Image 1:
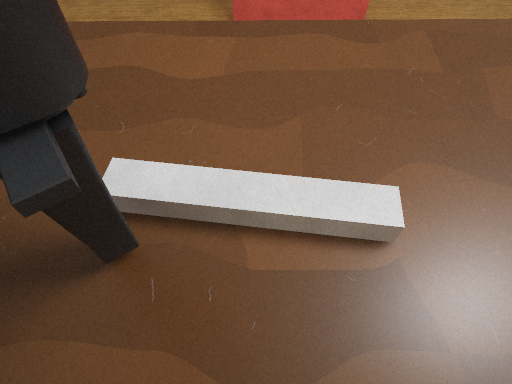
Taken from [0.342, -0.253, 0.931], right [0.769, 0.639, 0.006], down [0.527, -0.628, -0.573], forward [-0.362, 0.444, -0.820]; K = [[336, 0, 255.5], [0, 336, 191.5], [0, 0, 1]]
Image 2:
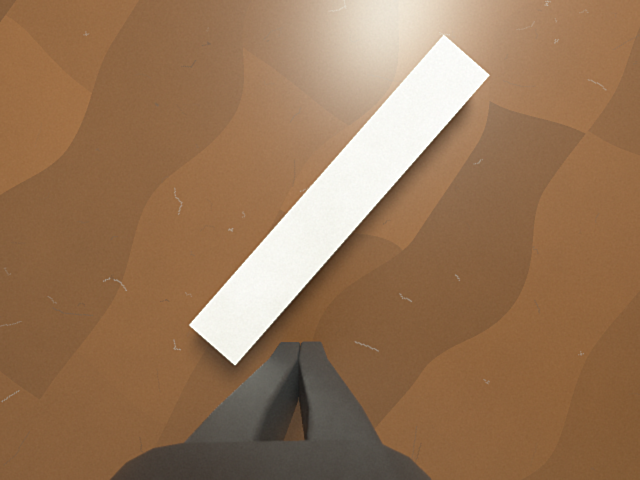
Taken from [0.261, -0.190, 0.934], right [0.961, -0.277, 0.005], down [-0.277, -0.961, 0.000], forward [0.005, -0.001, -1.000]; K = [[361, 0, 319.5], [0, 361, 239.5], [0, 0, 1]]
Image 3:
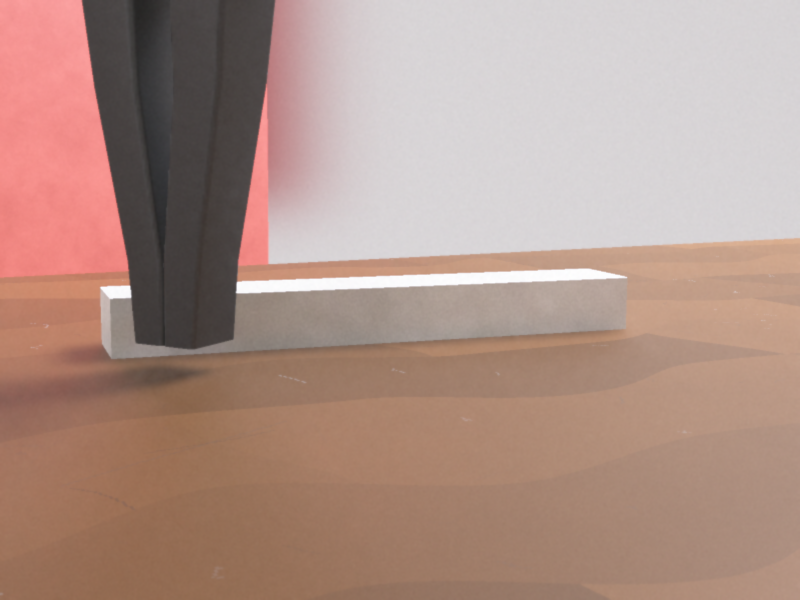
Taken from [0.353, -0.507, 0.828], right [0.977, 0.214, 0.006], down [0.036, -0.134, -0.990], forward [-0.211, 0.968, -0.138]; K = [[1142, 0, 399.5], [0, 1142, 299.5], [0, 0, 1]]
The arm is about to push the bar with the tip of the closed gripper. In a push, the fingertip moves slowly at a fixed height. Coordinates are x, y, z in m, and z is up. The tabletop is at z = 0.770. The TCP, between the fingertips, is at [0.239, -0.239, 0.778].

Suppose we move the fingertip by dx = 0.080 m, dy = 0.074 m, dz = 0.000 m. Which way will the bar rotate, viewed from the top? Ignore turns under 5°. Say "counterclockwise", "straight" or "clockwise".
straight

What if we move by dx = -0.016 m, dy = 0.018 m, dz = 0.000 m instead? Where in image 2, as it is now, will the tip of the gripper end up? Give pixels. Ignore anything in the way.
[254, 331]
